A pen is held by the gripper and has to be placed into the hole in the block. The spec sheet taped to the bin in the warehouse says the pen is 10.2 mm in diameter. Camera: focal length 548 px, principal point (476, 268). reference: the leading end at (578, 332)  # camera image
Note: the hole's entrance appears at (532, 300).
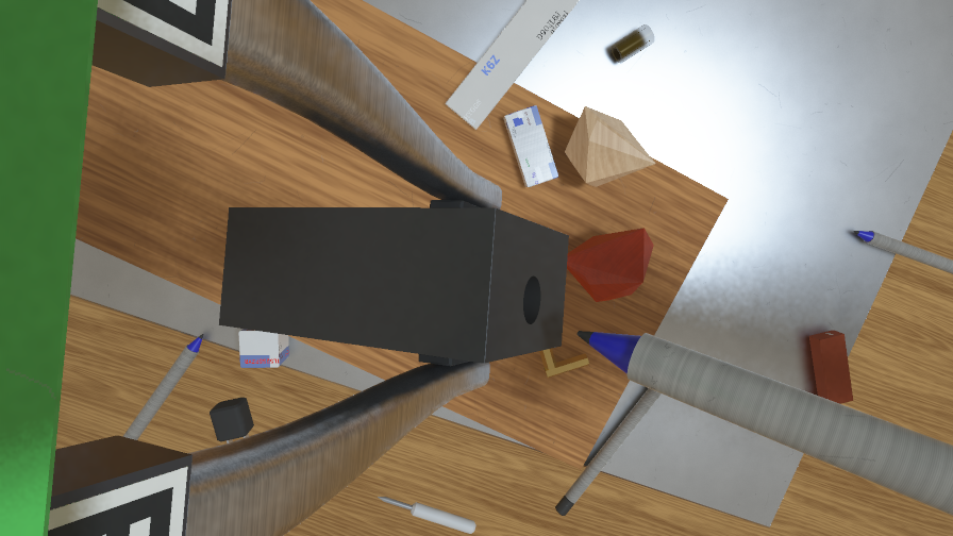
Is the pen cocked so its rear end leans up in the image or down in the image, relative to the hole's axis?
Down

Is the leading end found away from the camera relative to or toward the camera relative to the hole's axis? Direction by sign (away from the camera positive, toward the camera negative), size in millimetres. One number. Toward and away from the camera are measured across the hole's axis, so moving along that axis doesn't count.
-1.7

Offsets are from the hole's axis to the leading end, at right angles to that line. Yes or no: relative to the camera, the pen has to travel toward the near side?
No

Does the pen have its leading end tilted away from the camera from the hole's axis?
Yes
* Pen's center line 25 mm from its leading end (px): (694, 378)
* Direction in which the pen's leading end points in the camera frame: [-0.80, -0.29, 0.52]
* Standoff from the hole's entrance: 11.8 mm
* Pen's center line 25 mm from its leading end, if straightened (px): (702, 346)
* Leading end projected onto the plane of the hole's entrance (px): (527, 327)
